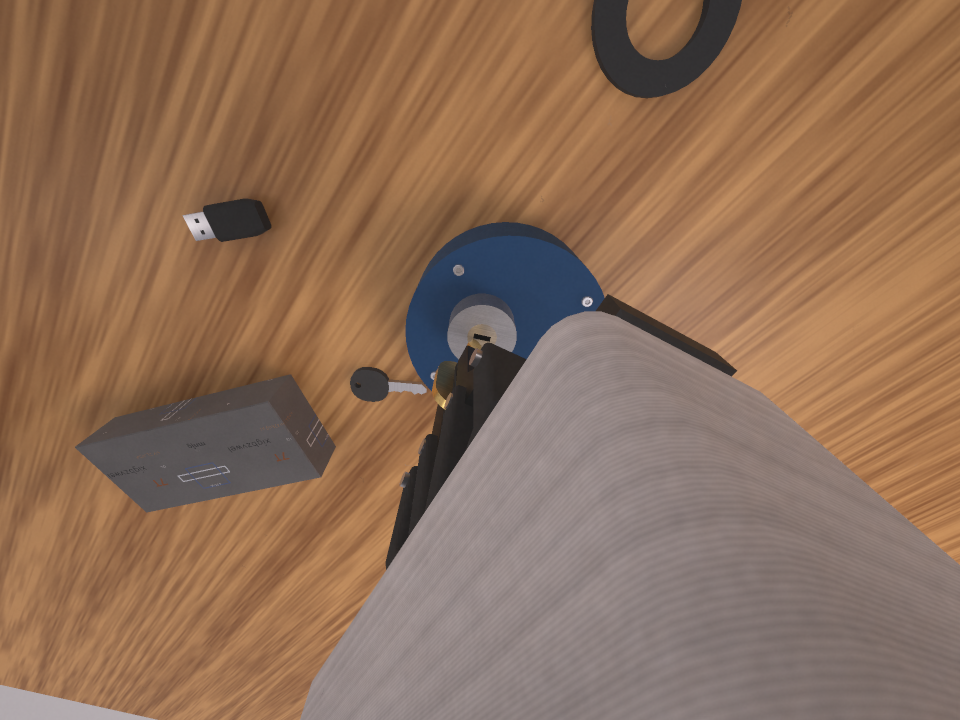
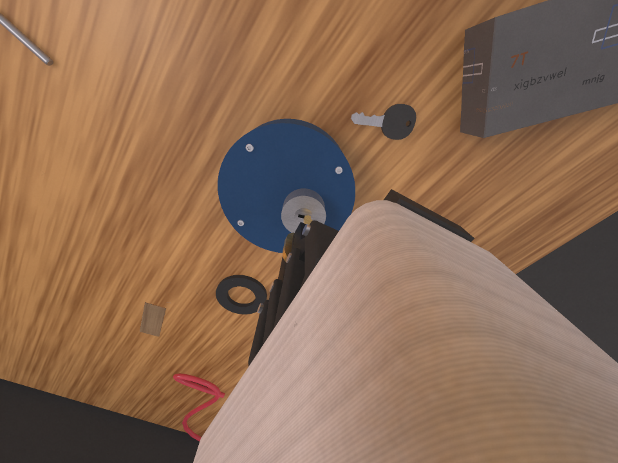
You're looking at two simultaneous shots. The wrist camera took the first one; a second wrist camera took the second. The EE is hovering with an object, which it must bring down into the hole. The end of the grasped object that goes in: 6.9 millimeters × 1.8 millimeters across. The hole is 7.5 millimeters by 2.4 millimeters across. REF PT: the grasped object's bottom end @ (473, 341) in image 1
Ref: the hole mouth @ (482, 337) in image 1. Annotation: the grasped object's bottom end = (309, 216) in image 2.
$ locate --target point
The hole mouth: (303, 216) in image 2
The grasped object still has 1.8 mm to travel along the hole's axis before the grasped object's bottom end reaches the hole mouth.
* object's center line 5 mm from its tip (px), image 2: (308, 220)
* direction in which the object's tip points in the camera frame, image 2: [0.01, -0.53, 0.85]
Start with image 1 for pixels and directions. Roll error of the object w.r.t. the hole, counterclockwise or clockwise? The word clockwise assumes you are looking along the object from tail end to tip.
clockwise
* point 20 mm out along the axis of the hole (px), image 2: (302, 231)
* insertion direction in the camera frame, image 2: [0.00, -0.50, 0.87]
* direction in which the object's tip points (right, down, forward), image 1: [-0.01, -0.47, 0.88]
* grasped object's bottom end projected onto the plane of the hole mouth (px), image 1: (473, 339)
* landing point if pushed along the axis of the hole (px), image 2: (309, 215)
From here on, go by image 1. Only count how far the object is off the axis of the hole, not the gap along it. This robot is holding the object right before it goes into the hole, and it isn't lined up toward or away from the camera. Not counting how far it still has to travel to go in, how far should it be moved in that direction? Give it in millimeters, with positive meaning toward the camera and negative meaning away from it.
+1 mm
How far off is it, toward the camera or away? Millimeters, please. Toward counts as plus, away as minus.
-1 mm
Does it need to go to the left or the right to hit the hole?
right
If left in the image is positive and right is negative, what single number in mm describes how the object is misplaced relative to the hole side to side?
+4 mm
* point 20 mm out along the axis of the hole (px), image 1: (482, 360)
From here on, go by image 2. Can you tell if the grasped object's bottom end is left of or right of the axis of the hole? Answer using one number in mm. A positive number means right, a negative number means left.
4
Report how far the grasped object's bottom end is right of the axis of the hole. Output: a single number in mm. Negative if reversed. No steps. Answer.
4
